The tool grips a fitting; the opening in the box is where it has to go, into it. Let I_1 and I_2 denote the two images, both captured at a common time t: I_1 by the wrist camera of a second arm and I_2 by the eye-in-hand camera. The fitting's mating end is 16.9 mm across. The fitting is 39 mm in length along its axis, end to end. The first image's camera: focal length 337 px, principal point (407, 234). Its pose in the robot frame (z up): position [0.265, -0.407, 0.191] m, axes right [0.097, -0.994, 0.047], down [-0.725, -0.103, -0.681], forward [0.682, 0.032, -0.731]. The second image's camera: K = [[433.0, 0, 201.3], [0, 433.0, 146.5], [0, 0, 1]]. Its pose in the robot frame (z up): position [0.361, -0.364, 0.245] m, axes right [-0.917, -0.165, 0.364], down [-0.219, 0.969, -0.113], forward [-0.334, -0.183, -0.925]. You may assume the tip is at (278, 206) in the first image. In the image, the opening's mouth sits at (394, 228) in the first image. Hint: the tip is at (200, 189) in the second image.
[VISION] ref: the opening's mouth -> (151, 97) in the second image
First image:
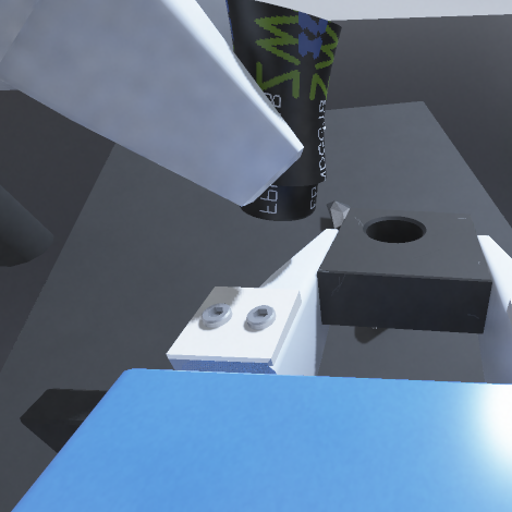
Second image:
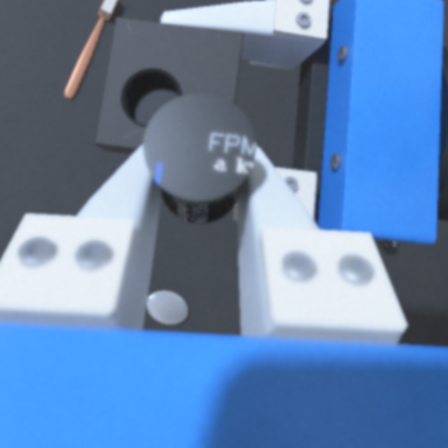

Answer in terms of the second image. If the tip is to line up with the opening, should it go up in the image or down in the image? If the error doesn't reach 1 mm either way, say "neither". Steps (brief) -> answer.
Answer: Tip at (200, 189), opening at (151, 97)
Gap along the axis ≈ 12.7 mm
Pushed straight in, it lands at (200, 191)
Its miss has a component of 93.9 px down in the image
Scale that way ≈ 3.28 px/mm
Offset = 93.9 / 3.28 = 28.6 mm
Answer: Up
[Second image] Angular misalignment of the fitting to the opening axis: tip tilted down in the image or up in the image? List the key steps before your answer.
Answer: Tip at (200, 189)
30 mm back along its center line: (199, 158)
If it were straight, that would be at (201, 182)
The difference has a component of 23.6 px up in the image
At about 4.99 px/mm, that's 23.6 / 4.99 = 4.7 mm
Its rear end leans asin(4.7 / 30) = 9° that way, so its tip points down in the image
Answer: Down
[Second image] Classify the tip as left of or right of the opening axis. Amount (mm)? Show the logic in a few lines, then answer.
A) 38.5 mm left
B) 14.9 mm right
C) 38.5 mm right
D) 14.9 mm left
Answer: Tip at (200, 189), opening at (151, 97)
Gap along the axis ≈ 12.7 mm
Pushed straight in, it lands at (200, 191)
Its miss has a component of 49.6 px right
Scale that way ≈ 3.32 px/mm
Offset = 49.6 / 3.32 = 14.9 mm
Answer: B
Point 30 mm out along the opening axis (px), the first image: (397, 124)
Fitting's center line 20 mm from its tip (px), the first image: (282, 119)
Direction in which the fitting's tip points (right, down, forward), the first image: [-0.20, 0.89, 0.41]
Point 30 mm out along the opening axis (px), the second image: (138, 65)
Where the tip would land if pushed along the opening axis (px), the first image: (284, 253)
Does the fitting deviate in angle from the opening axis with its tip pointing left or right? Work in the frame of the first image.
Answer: Left
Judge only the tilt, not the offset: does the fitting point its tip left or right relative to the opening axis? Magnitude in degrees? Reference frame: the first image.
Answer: 9 deg left
